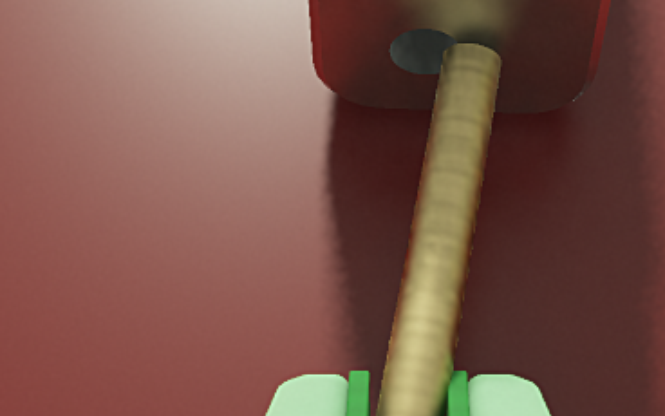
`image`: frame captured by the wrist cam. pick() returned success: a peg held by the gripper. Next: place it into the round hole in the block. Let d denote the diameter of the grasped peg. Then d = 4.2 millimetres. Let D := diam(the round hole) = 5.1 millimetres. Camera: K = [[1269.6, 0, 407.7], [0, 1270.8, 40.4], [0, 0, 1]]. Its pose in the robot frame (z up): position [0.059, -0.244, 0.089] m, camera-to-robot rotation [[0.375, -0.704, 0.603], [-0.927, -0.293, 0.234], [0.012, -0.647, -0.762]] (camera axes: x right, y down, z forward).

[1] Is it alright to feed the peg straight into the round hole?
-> Not yet. Swing the peg's tail end 8° right and 8° closer to the camera, pivoting on its tip. Shift the peg 3 mm left. Then guide it straight in.
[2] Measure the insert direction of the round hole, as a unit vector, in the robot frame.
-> [0.94, 0.34, 0.00]
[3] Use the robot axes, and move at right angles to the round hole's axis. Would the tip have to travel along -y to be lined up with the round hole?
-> No
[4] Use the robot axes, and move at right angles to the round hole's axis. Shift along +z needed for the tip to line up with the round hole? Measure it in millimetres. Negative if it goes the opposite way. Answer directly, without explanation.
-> 0
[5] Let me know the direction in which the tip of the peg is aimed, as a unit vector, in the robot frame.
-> [0.97, 0.21, 0.15]
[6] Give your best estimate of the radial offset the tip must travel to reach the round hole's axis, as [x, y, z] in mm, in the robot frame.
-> [-1.2, 3.2, -0.1]
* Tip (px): [472, 59]
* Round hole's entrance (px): [425, 52]
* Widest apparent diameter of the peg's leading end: 59 px
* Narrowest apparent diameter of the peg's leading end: 30 px
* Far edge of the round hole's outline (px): [425, 74]
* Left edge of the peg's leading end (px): [443, 55]
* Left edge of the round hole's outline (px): [389, 51]
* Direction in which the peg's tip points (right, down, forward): [0.17, -0.84, 0.52]
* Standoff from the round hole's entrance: 1 mm
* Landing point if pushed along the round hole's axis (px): [472, 53]
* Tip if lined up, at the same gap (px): [425, 58]
